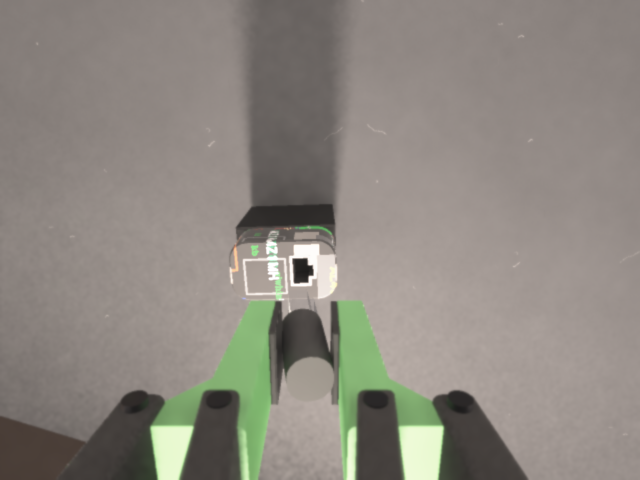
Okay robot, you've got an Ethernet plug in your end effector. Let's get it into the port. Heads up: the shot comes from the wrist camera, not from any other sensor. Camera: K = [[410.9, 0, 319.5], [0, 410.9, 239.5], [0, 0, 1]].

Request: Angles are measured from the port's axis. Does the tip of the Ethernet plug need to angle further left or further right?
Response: Further right
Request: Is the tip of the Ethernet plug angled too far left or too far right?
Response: Too far left
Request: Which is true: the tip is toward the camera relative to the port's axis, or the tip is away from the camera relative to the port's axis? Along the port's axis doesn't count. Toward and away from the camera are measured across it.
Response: toward
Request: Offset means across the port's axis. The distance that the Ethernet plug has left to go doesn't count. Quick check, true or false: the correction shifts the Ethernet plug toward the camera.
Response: False
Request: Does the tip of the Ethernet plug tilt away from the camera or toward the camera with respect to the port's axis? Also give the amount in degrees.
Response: toward, 1°
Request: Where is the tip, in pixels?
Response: (297, 305)
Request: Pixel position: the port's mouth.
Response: (300, 270)
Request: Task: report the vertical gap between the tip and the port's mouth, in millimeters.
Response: 37.8 mm
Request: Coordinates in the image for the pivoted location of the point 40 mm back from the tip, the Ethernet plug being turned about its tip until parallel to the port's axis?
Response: (289, 376)
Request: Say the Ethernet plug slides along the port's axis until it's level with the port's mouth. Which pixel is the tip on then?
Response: (302, 266)
